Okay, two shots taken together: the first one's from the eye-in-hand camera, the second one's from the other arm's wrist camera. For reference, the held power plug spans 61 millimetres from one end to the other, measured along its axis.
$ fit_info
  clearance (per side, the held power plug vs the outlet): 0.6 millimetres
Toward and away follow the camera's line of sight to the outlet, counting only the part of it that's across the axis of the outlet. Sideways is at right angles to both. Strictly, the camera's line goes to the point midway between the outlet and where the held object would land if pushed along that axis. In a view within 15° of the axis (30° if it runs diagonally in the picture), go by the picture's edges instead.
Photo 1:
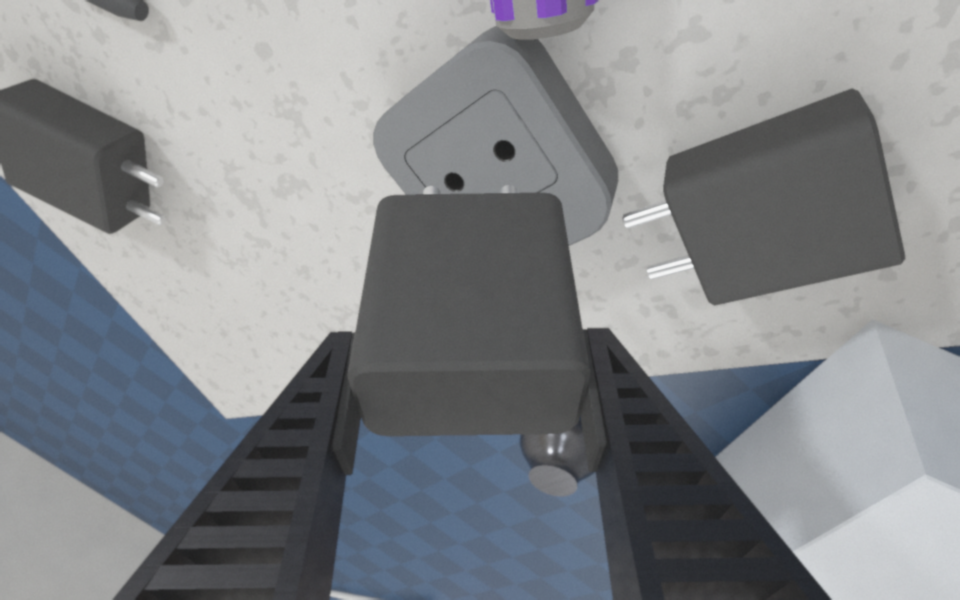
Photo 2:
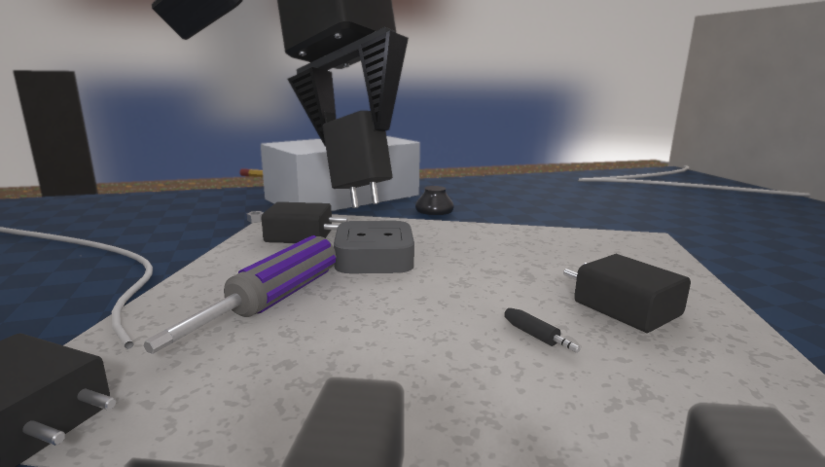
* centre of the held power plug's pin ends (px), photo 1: x=470, y=191
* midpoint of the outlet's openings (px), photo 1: x=478, y=167
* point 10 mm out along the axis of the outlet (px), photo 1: x=467, y=183
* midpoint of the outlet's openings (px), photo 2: x=374, y=234
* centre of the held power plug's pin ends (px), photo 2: x=365, y=205
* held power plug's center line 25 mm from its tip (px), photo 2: x=360, y=170
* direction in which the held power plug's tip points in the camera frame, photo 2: [0.15, 0.99, 0.01]
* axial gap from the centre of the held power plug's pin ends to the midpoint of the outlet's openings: 21 mm
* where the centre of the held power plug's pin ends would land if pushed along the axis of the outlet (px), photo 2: x=365, y=234
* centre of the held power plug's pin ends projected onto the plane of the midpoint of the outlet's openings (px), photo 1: x=494, y=156
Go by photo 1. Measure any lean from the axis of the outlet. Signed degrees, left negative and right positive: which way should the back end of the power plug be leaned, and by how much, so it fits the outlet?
-20°
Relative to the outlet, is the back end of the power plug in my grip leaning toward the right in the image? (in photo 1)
Yes
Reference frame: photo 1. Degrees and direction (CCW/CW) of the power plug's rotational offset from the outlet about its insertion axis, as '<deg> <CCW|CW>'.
39 CW
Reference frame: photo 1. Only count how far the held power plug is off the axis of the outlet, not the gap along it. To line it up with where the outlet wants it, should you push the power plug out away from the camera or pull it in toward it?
Push out
